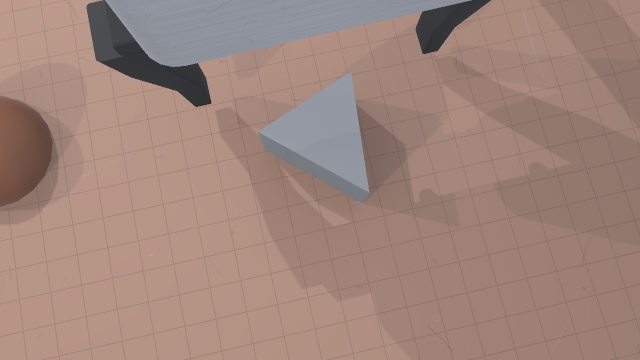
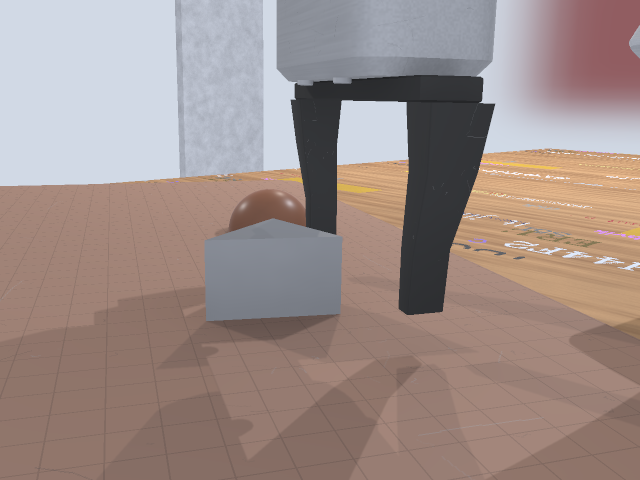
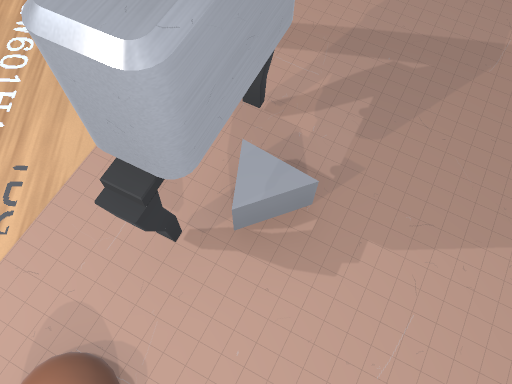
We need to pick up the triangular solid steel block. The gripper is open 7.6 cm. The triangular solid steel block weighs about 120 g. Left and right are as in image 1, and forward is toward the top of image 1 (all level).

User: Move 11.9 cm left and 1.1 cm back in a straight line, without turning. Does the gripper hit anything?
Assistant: Yes.
